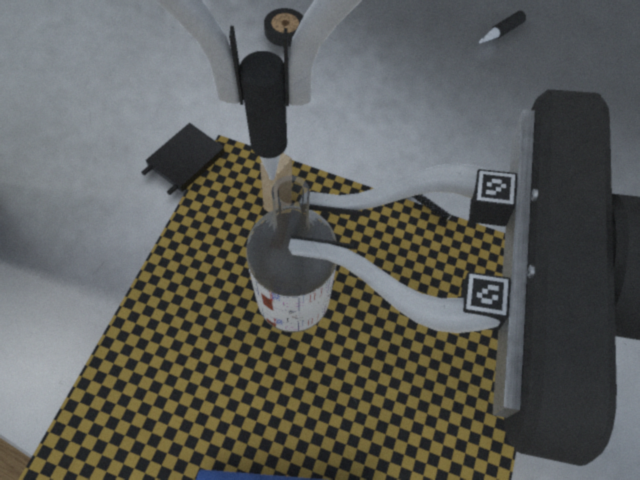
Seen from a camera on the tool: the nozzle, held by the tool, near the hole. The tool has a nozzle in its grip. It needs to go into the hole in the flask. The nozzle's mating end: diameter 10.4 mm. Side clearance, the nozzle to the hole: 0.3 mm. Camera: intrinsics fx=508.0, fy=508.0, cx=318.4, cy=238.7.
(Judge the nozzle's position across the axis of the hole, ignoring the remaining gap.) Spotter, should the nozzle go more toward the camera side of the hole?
Yes

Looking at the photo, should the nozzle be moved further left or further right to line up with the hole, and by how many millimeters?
Further right, 7.4 mm

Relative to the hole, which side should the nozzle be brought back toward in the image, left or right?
Right
